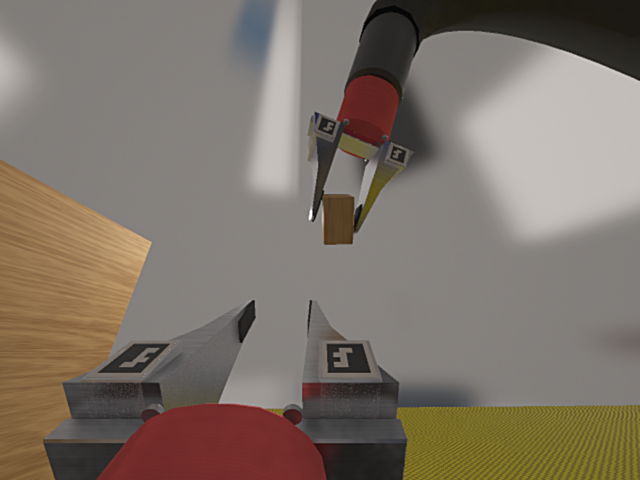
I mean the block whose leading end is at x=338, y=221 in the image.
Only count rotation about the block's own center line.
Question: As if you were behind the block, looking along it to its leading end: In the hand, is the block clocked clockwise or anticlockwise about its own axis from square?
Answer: Clockwise
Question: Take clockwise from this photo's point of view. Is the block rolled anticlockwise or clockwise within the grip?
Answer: Anticlockwise
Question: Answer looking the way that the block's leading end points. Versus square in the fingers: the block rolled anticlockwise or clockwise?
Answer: Clockwise
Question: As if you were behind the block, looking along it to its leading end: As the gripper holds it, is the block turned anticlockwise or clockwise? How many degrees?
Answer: 20 degrees clockwise
